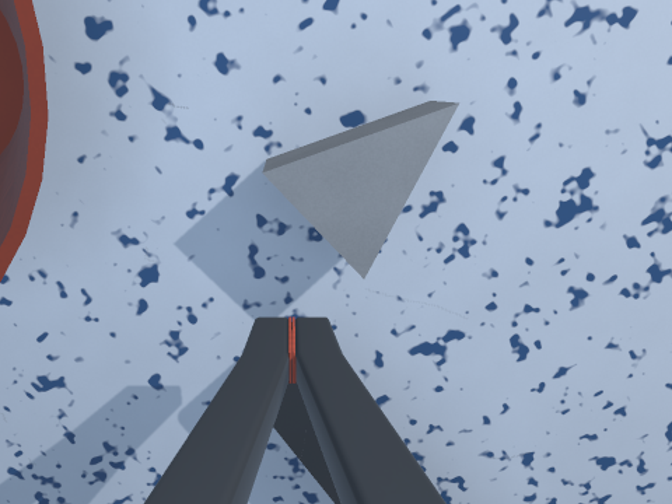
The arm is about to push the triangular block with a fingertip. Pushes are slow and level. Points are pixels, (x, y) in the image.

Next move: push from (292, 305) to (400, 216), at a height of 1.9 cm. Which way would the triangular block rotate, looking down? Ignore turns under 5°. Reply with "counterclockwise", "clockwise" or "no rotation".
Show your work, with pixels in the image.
In the image, it goes mostly right.
The center of mass is at (354, 179). Projected to the push's height, it's at (357, 184).
The push's line passes below the center of mass.
Pushing right, below the center of mass, turns it counterclockwise.
Answer: counterclockwise
